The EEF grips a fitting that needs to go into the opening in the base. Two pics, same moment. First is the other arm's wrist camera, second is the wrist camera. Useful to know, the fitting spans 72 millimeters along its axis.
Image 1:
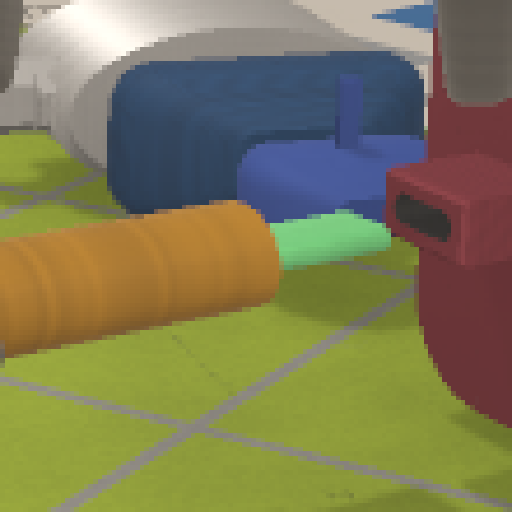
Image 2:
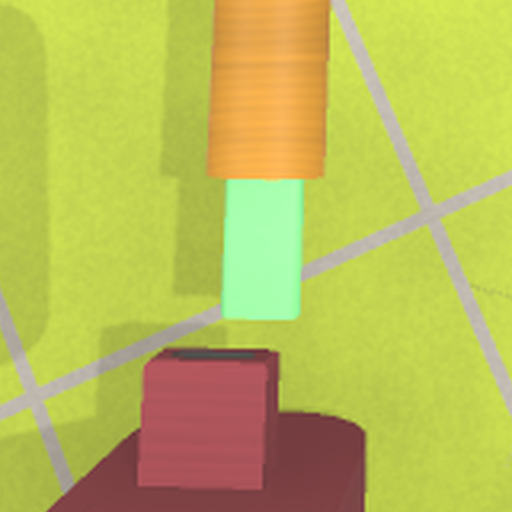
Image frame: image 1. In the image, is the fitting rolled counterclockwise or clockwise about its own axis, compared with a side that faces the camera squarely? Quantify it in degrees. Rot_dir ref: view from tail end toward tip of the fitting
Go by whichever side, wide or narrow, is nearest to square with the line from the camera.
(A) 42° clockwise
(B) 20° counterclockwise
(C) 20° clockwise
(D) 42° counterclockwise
C
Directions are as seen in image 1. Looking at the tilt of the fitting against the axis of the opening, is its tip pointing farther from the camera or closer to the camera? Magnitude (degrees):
0°
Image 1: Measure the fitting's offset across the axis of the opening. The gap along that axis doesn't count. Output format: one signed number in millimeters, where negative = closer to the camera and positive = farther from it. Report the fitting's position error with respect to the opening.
4.2
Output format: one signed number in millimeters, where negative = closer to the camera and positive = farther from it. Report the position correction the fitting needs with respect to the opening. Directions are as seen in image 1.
-4.2
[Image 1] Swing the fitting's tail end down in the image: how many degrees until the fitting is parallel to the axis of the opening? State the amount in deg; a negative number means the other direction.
0
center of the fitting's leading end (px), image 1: (365, 230)
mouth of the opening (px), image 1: (422, 217)
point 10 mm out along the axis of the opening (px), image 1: (329, 235)
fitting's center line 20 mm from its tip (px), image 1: (171, 267)
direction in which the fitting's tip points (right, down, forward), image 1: [0.72, -0.13, 0.68]
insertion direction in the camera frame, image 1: [0.72, -0.13, 0.68]
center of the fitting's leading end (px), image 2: (260, 317)
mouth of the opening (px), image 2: (213, 354)
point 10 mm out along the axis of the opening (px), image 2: (218, 243)
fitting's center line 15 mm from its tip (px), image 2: (266, 155)
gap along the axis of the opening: 3.1 mm
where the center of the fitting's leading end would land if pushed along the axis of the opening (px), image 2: (258, 351)
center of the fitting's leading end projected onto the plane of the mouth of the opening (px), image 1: (394, 225)
